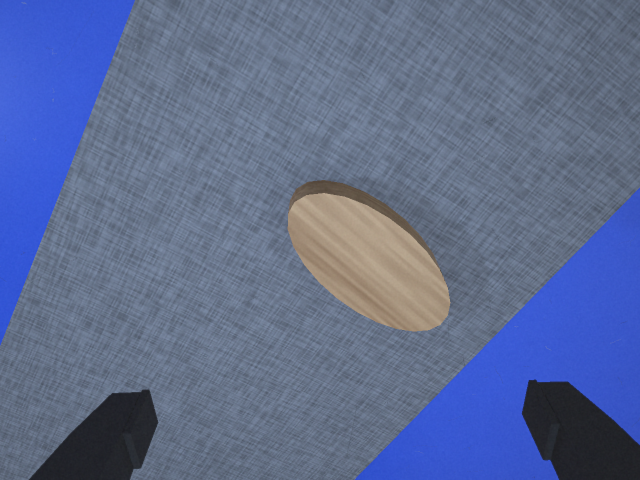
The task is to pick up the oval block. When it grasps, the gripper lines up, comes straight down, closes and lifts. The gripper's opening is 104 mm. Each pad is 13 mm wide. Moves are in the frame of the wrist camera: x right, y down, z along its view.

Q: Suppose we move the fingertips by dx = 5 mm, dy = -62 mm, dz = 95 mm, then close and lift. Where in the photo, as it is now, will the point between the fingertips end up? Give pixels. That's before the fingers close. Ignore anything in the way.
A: (341, 205)

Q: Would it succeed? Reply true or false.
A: false
